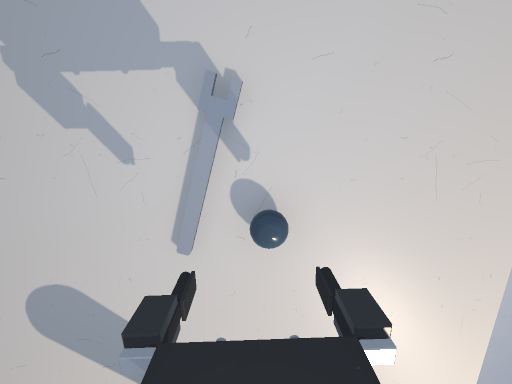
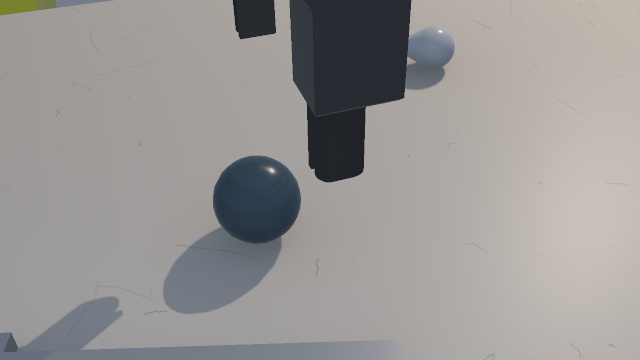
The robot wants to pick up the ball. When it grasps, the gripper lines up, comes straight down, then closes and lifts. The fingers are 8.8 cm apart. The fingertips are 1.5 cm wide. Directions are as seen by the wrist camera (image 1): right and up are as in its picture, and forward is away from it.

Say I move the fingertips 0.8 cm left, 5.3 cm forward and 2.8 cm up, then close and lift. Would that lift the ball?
Yes

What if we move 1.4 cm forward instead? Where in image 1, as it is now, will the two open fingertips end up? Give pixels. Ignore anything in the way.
[200, 273] and [311, 269]

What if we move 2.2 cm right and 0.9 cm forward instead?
[227, 275] and [341, 271]

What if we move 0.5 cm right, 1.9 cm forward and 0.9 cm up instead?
[207, 260] and [316, 257]
